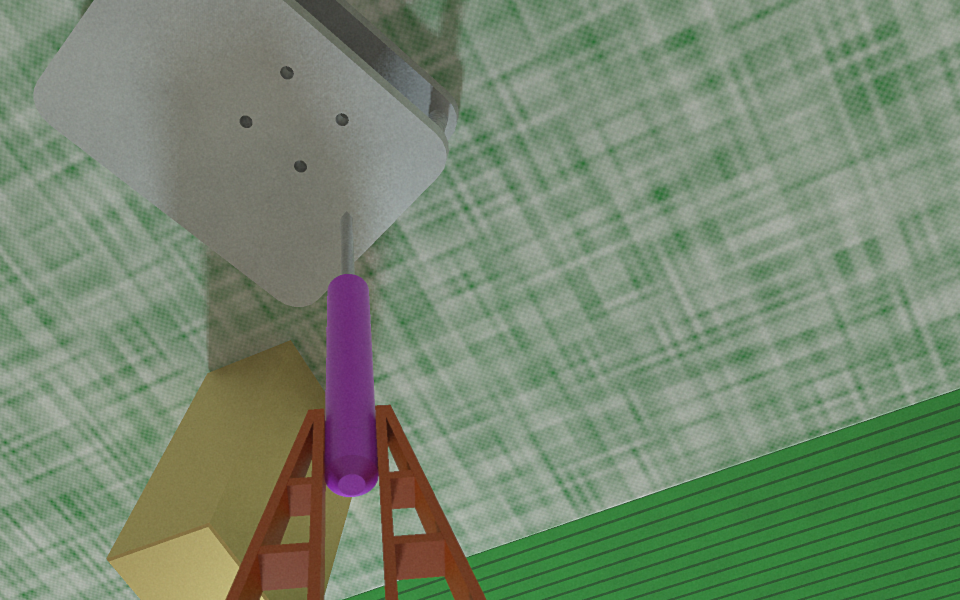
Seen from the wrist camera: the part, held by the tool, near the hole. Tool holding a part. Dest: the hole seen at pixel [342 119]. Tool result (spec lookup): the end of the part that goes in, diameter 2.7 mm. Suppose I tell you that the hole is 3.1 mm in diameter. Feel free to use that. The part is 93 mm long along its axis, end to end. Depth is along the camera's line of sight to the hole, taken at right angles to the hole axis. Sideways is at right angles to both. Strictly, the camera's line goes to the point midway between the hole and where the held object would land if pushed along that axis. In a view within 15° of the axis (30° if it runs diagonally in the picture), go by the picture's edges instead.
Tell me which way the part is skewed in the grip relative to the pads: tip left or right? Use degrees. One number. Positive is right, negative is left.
0

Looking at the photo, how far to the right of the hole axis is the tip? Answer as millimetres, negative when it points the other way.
10.0

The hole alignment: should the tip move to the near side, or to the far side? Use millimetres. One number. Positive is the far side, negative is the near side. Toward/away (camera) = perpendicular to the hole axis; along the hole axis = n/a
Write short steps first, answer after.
Tip at (346, 211), hole at (342, 119)
Gap along the axis ≈ 14.7 mm
Pushed straight in, it lands at (358, 185)
Its miss has a component of 51.0 px to the far side
Scale that way ≈ 3.96 px/mm
Offset = 51.0 / 3.96 = 12.9 mm
Answer: -12.9

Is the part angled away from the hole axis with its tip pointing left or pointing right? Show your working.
Tip at (346, 211)
50 mm back along its center line: (348, 329)
If it were straight, that would be at (294, 328)
The difference has a component of 48.8 px right
At about 5.57 px/mm, that's 48.8 / 5.57 = 8.8 mm
Its back end leans asin(8.8 / 50) = 10° that way, so its tip points left
Answer: left
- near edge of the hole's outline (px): (344, 114)
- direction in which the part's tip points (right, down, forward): [-0.12, -0.50, 0.86]
